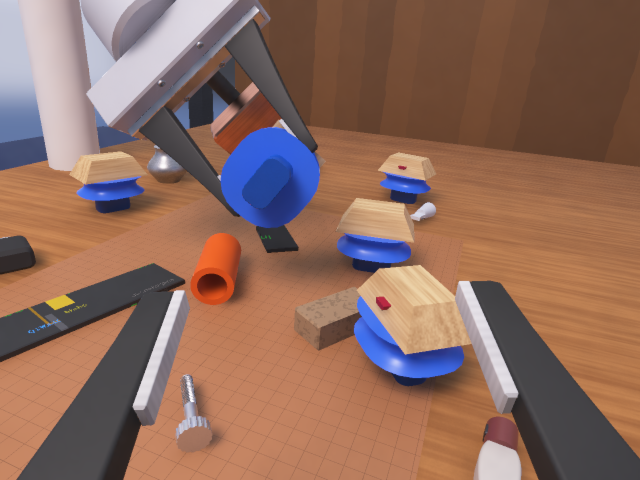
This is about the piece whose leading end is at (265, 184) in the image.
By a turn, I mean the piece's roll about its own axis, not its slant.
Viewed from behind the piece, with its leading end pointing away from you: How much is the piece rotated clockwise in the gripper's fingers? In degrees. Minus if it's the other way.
+9
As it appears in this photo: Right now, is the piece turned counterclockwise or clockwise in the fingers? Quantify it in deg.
9° counterclockwise
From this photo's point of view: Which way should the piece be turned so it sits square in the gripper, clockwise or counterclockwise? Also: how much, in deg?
9° clockwise
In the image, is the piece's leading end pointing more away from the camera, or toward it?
Toward
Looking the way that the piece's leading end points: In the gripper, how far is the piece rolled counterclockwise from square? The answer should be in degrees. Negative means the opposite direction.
-9
